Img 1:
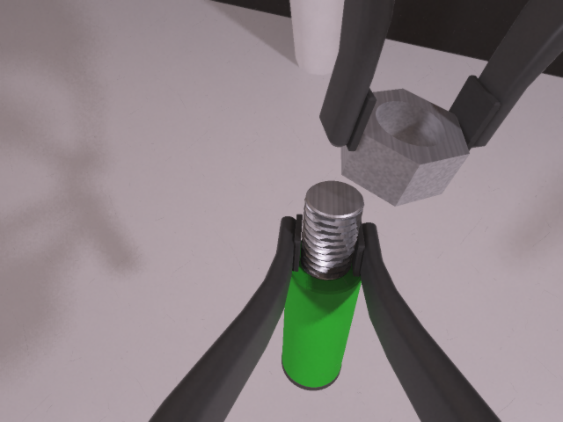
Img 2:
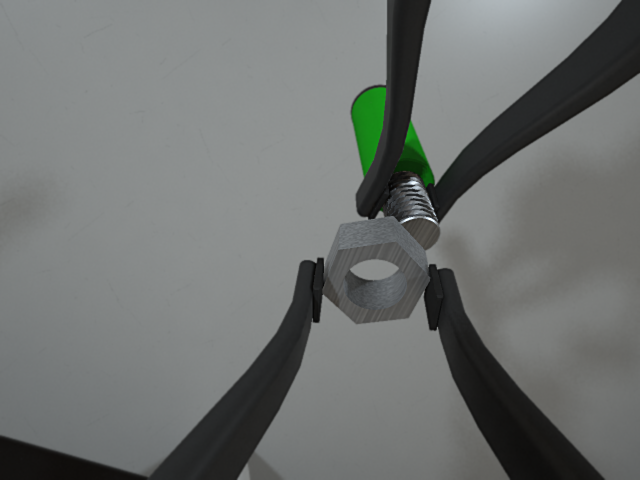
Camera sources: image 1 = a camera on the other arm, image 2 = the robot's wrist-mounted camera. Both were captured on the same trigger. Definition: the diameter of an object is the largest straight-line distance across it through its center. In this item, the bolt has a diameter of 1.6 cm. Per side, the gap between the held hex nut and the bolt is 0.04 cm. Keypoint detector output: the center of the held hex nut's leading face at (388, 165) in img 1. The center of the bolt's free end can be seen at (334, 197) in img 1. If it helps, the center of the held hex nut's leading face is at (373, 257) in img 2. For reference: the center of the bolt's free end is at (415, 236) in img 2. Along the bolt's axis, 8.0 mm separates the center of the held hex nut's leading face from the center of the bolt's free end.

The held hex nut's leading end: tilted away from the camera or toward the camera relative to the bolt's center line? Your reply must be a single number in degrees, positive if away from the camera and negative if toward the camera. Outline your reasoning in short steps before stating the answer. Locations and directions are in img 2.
Leading end at (373, 257)
10 mm back along its center line: (374, 277)
If it were straight, that would be at (378, 282)
The difference has a component of 4.7 px toward the camera
At about 2.5 px/mm, that's 4.7 / 2.5 = 1.9 mm
Its back end leans asin(1.9 / 10) = 11° that way, so its leading end points away from the camera
Answer: 11

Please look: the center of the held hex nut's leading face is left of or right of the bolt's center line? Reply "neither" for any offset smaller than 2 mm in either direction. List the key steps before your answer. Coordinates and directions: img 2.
Leading end at (373, 257), bolt at (415, 236)
Gap along the axis ≈ 8.0 mm
Pushed straight on, it lands at (370, 238)
Its miss has a component of 44.5 px left
Scale that way ≈ 3.31 px/mm
Offset = 44.5 / 3.31 = 13.4 mm
Answer: Left

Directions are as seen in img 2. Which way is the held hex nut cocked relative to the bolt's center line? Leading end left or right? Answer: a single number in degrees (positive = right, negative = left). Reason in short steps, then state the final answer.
Leading end at (373, 257)
10 mm back along its center line: (374, 277)
If it were straight, that would be at (378, 282)
The difference has a component of 2.6 px left
At about 3.65 px/mm, that's 2.6 / 3.65 = 0.7 mm
Its back end leans asin(0.7 / 10) = 4° that way, so its leading end points right
Answer: 4

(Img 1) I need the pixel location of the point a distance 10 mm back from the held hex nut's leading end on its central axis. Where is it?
(404, 134)

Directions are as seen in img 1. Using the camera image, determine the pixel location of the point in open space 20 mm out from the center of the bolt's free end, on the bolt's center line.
(344, 130)

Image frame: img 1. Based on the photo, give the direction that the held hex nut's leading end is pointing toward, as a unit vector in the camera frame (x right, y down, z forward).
[-0.18, 0.65, 0.74]

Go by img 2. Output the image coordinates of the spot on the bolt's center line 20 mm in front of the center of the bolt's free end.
(430, 284)

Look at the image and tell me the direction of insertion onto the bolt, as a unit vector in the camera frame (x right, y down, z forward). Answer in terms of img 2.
[-0.04, -0.66, 0.75]

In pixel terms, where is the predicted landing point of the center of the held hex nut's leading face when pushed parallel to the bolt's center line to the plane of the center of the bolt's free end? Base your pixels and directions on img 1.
(382, 189)

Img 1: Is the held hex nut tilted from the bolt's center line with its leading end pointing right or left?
Left

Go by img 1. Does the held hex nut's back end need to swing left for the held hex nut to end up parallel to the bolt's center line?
Yes
